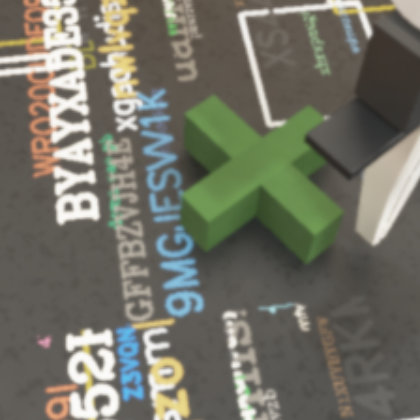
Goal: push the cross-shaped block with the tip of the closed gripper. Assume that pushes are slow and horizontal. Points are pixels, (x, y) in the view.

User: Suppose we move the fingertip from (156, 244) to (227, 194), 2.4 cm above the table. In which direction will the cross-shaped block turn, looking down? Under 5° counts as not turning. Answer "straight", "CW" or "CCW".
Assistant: straight
